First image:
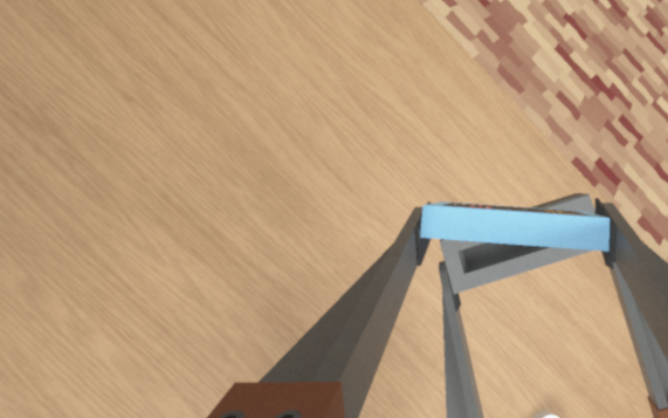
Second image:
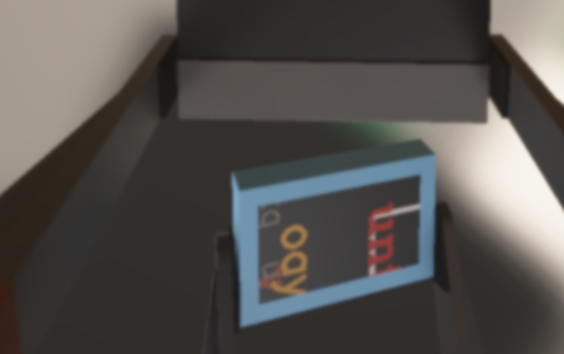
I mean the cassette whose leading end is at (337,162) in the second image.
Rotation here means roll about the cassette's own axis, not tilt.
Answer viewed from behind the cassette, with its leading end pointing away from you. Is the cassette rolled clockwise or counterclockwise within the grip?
clockwise
